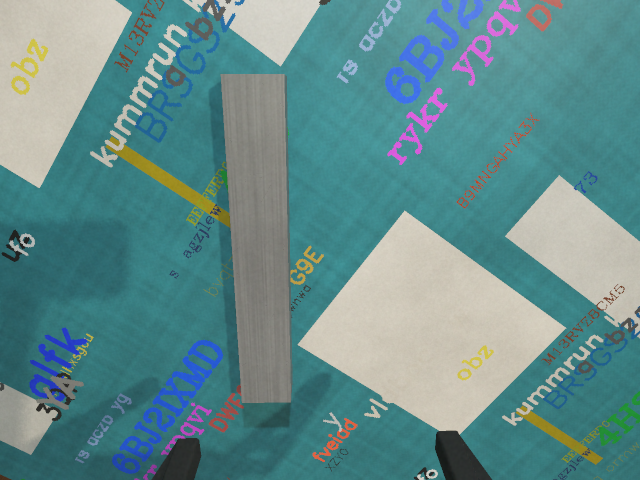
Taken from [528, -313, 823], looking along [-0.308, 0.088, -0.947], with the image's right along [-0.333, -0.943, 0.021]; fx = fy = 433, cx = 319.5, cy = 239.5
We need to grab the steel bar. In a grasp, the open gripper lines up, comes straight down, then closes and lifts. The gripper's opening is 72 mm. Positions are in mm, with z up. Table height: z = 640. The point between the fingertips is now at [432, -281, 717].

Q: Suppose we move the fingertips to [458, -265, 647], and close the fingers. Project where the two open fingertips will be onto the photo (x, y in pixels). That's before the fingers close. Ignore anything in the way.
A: [180, 290] and [343, 286]

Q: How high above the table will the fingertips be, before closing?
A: 7 mm

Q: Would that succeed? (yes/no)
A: yes

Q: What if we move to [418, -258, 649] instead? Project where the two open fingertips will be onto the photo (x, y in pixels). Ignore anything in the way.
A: [201, 370] and [355, 366]

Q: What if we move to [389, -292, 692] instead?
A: [287, 472] and [471, 467]

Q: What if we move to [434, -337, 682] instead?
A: [360, 326] and [554, 321]
